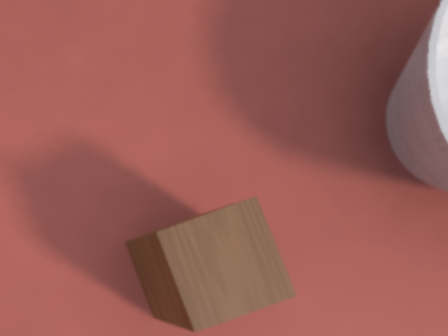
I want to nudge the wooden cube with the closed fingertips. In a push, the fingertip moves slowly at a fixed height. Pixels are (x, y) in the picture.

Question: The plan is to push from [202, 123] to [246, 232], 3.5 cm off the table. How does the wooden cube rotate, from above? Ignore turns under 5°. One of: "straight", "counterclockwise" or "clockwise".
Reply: clockwise
